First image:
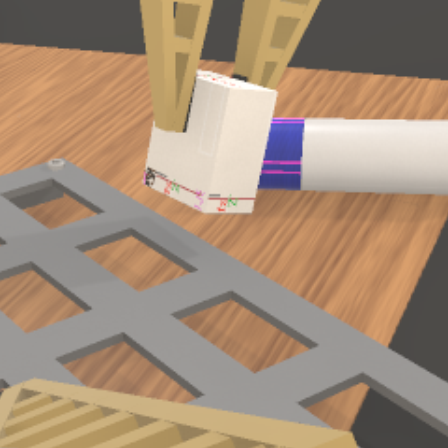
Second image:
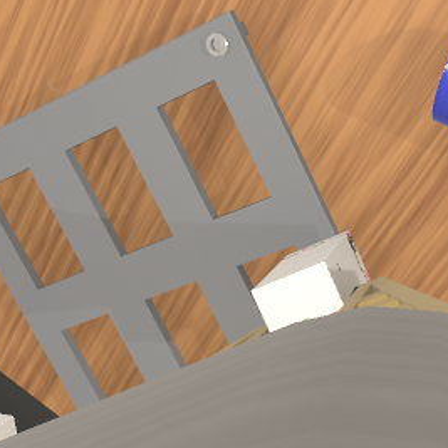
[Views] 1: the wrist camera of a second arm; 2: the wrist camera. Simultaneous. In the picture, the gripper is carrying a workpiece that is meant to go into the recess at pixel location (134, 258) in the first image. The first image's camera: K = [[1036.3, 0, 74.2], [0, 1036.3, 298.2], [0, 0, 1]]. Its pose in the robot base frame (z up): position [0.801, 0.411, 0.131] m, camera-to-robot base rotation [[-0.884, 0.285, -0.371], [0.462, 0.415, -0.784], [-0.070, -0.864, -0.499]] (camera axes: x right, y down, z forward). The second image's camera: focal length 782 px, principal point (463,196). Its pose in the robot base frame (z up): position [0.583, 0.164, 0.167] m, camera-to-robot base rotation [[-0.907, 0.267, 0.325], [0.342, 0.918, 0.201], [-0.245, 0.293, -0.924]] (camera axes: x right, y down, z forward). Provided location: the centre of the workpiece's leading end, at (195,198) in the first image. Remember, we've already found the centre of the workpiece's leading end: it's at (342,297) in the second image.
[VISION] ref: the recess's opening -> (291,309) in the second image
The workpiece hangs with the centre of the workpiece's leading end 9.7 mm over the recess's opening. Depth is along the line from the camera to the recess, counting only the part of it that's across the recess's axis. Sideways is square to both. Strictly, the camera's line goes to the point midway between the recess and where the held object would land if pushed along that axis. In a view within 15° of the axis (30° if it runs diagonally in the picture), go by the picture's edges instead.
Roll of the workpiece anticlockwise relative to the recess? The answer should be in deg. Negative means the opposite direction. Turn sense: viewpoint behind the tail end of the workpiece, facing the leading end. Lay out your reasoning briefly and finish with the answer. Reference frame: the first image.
Across its leading end, its midline runs from (172,198) to (218,198)
Matched to the recess, that would run from (172,198) to (218,198)
So it's rolled about 0°
=> 0
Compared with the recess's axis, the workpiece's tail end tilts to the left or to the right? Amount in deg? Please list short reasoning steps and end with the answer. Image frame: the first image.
Leading end at (195,198)
20 mm back along its center line: (211,119)
If it were straight, that would be at (194,122)
The difference has a component of 17.0 px to the right
At about 4.14 px/mm, that's 17.0 / 4.14 = 4.1 mm
Its tail end leans asin(4.1 / 20) = 12° that way, so its leading end points to the left
=> 12 degrees right
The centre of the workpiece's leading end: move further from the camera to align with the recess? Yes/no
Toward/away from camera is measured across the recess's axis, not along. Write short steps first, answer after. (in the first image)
The first image: leading end at (195,198), recess at (134,258)
The second image: leading end at (342,297), recess at (291,309)
Let g be the gap along the axis, d the offset away from the first image's camera, and s the offset to the right in the first image
s ≈ 15.6 mm
In the first image it looks 14.2 mm out along the axis: 0.88 g + 0.47 d - 0.02 s = 14.2
In the second image it looks -9.6 mm out along the axis: 0.6 g - 0.66 d - 0.45 s = -9.6
Solving: g = 9.7 mm, d = 12.7 mm
=> no
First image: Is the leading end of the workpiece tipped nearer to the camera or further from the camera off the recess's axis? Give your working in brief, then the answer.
If it were straight, the workpiece would be seen about 65° from end-on
It's seen about 78° from end-on
Its tail end leans 78 - 65 = 13° further from the camera, so its leading end points nearer to the camera
=> nearer
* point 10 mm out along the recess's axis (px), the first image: (133,221)
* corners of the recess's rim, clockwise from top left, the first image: (74,246), (131,227), (198,269), (138,292)
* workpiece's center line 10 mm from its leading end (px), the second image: (334,310)
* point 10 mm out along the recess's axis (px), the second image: (272,328)
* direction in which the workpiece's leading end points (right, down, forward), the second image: [0.00, -0.15, 0.99]
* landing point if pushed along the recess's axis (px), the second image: (358,280)
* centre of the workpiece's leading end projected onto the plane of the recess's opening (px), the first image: (196,232)
